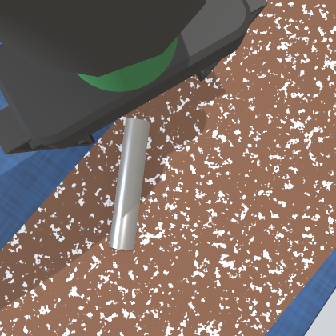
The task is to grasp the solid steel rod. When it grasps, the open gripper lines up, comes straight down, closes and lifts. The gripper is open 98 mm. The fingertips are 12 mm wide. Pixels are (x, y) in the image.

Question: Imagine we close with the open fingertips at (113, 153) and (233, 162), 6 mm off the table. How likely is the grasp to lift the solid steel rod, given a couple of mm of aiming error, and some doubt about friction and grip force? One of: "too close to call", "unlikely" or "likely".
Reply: likely
